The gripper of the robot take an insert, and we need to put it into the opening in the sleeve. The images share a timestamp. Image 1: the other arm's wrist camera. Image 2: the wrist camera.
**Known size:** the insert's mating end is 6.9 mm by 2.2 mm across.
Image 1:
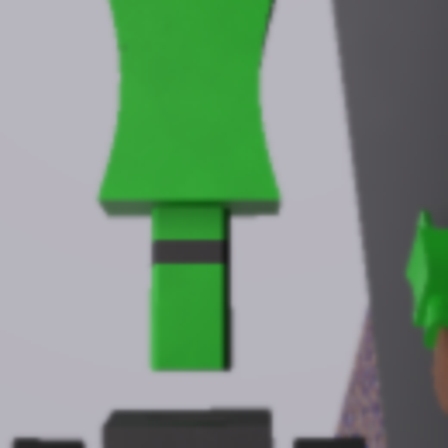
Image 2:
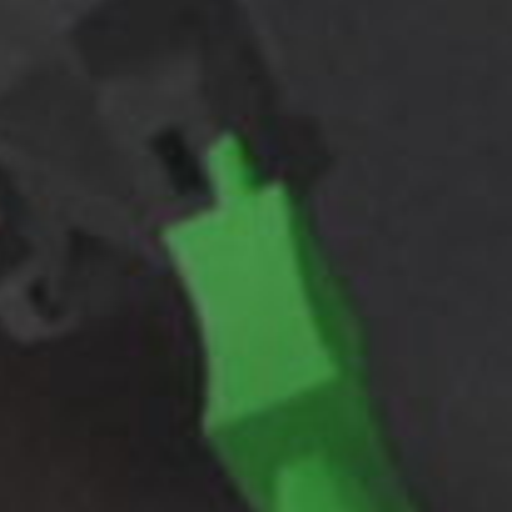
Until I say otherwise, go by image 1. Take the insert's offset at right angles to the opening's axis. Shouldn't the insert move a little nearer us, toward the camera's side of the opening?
Yes
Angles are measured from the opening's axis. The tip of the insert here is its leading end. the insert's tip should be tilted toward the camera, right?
no
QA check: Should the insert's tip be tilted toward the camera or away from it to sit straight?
The tip should be tilted 10° away from the camera.
